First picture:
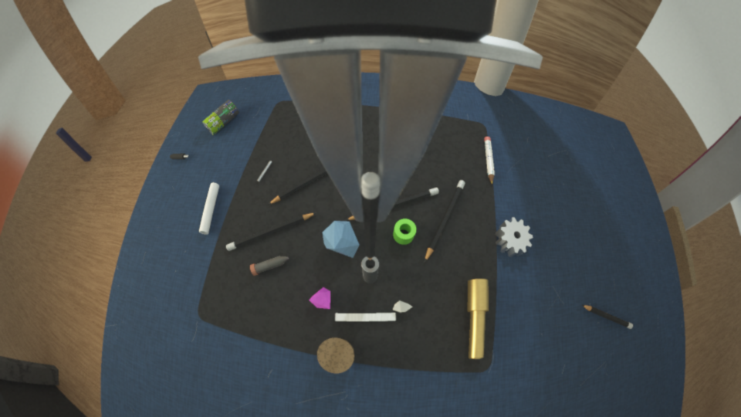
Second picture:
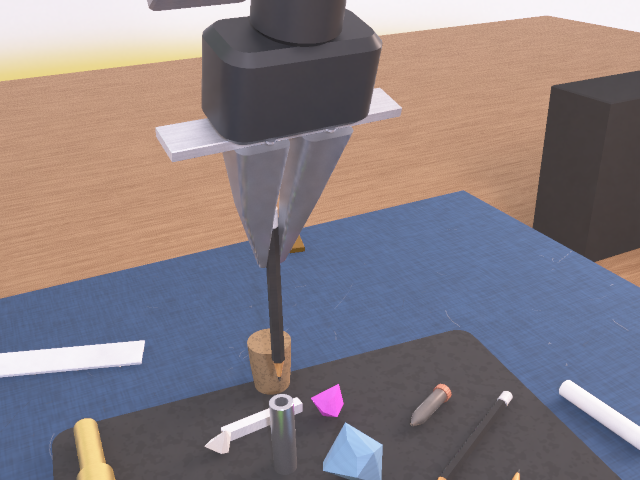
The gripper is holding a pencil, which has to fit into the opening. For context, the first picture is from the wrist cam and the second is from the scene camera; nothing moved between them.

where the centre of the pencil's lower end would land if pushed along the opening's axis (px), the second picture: [280, 400]
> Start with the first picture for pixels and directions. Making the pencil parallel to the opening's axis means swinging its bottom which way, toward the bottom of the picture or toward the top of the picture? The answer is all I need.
up
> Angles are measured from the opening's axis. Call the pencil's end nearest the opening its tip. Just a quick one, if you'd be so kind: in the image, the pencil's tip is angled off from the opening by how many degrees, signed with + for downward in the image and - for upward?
+2°
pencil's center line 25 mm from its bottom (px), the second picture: [277, 351]
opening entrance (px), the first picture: [370, 263]
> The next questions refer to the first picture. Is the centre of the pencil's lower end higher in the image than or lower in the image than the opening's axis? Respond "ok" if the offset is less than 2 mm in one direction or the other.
ok
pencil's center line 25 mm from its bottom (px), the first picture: [370, 251]
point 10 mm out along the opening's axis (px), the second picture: [280, 390]
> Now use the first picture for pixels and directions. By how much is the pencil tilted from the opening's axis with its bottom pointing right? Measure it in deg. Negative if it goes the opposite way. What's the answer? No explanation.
0
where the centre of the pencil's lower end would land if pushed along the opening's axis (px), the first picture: [370, 264]
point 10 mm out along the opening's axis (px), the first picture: [370, 261]
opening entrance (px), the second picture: [281, 401]
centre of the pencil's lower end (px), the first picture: [370, 259]
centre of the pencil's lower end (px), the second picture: [279, 381]
